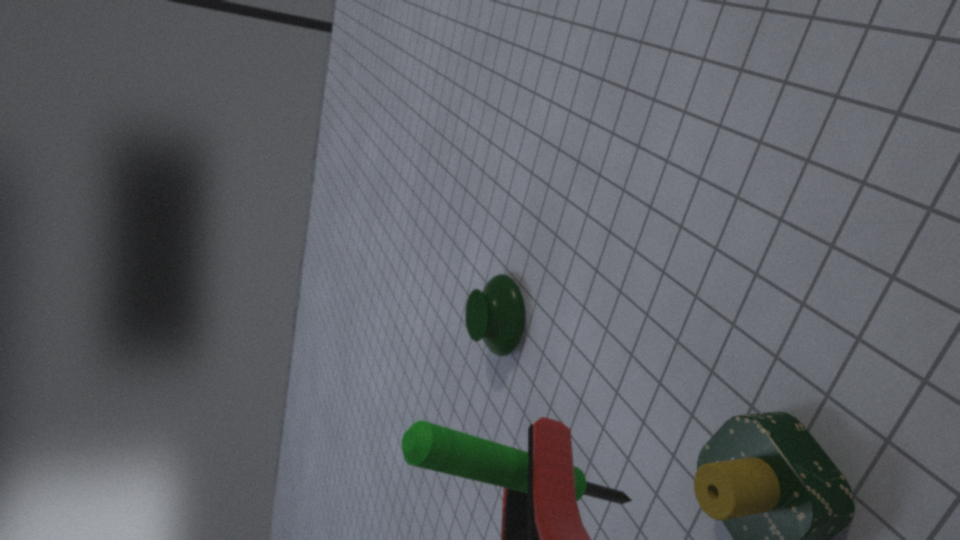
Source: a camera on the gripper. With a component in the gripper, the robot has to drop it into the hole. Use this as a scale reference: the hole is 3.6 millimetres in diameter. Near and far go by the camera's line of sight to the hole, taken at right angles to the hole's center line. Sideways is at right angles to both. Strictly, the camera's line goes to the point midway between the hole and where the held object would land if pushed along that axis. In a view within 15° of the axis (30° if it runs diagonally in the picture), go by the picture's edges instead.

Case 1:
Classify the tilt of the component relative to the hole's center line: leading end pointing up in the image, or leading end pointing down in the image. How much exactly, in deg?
down, 12.1 degrees
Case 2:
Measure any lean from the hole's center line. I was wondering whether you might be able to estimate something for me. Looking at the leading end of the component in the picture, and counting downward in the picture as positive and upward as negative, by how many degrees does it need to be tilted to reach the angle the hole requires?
-12.1°
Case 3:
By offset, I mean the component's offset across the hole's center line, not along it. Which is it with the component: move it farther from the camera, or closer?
Move it farther from the camera, 2.4 mm.
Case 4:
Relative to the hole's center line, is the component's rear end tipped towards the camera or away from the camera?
towards
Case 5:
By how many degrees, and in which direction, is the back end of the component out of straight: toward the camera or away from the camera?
23.1°, toward the camera
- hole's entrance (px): [712, 491]
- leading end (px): [630, 500]
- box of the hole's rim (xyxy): [707, 484, 718, 499]
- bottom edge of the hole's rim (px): [714, 499]
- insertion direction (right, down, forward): [0.90, 0.03, 0.43]
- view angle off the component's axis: 31.7 degrees
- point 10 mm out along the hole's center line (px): [682, 497]
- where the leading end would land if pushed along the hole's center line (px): [718, 485]
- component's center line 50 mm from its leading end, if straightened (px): [426, 534]
